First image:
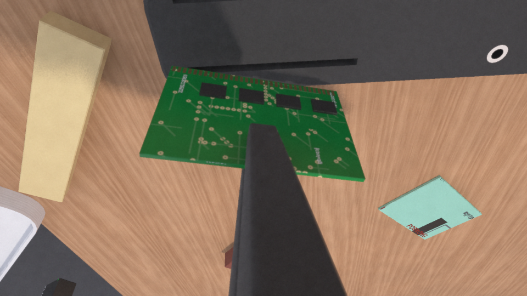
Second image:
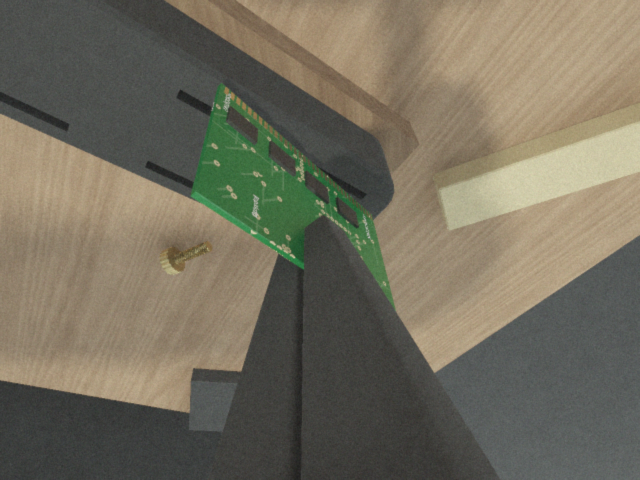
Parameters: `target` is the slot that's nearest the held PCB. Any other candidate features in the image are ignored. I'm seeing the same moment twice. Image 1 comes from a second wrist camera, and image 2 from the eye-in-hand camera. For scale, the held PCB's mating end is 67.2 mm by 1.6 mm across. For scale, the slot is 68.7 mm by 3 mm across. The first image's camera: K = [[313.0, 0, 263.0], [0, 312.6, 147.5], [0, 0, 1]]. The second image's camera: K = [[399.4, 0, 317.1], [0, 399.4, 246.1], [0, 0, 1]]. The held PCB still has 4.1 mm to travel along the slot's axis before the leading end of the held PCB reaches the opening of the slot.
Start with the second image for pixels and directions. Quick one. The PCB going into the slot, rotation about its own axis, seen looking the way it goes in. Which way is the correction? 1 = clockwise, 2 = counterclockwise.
2

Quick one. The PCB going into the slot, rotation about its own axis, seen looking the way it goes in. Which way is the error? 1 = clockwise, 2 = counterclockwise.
1

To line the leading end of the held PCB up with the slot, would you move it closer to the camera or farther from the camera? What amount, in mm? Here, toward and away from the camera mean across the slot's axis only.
0.6 mm closer

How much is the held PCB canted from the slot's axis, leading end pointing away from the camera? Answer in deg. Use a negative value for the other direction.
-0.9

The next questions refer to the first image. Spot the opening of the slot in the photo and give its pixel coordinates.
[273, 66]

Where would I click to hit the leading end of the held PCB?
[257, 80]

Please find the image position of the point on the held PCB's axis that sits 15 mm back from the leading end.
[257, 102]

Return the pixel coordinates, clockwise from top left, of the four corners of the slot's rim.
[187, 67], [357, 58], [356, 64], [189, 74]

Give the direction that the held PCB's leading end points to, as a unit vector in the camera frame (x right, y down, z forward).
[-0.02, -0.70, 0.72]

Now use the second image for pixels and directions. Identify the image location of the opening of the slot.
[281, 151]

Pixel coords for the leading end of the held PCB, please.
[305, 159]

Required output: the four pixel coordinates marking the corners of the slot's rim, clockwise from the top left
[180, 89], [366, 194], [361, 199], [176, 97]

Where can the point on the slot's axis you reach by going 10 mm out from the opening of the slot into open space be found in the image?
[281, 168]

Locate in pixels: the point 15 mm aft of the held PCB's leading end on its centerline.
[308, 188]

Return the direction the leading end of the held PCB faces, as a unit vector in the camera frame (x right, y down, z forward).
[-0.07, -0.71, 0.70]

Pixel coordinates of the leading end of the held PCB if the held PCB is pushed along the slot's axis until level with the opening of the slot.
[305, 152]

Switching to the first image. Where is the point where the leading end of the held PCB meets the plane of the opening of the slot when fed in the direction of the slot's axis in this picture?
[256, 75]

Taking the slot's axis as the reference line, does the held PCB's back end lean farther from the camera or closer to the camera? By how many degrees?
0.2° closer
